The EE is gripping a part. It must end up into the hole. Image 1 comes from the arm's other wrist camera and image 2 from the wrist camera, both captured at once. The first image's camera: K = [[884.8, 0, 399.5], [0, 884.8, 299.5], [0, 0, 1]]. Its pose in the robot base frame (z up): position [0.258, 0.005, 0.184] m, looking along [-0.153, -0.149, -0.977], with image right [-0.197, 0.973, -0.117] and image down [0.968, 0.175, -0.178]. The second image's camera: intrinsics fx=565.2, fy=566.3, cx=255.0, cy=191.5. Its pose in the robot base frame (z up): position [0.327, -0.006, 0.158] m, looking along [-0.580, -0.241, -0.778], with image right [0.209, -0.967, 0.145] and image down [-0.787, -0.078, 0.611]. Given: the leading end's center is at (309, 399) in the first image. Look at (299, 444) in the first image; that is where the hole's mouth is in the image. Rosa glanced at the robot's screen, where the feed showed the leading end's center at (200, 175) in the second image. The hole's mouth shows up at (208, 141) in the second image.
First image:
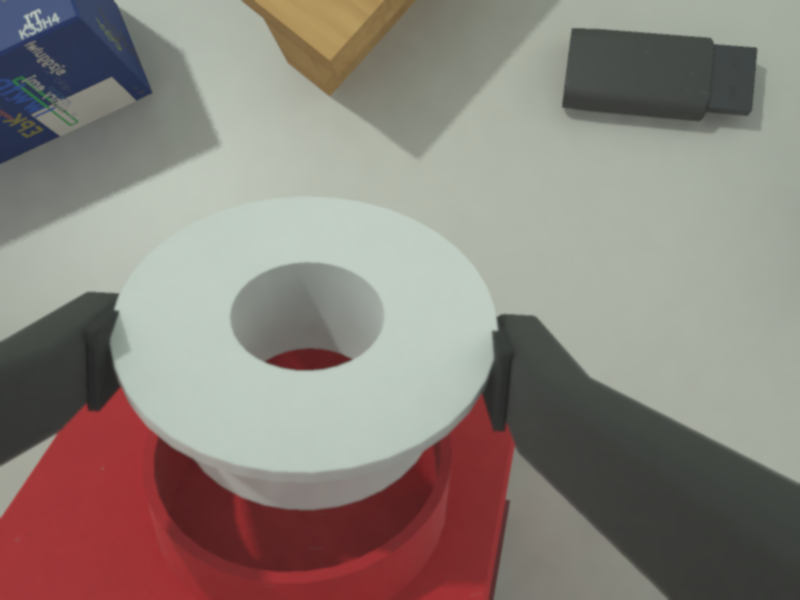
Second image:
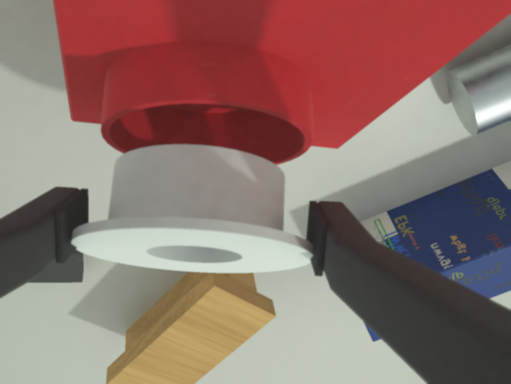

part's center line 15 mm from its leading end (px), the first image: (308, 328)
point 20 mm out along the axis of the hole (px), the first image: (292, 349)
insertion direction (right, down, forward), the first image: [-0.03, 0.74, 0.67]
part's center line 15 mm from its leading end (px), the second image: (195, 241)
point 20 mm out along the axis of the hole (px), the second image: (204, 232)
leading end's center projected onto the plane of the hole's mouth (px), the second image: (201, 146)
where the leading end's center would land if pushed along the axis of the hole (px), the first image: (311, 429)

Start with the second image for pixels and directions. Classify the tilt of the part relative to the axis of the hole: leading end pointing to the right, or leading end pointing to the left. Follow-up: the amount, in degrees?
right, 2 deg

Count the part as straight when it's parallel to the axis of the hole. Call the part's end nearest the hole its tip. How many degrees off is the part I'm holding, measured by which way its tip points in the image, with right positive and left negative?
2°

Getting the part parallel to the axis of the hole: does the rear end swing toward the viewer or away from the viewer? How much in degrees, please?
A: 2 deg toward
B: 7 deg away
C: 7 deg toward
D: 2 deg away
D

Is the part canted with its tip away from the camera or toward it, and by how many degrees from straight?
Tip away from the camera, 2°

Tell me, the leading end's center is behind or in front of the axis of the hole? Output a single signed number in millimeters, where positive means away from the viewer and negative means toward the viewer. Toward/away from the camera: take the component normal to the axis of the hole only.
3.2

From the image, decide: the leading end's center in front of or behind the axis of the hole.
behind

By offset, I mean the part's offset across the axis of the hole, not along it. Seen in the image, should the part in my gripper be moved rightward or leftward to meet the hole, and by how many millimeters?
Rightward, 1.3 mm

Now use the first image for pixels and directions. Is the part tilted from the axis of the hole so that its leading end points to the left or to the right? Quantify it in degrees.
left, 1 deg
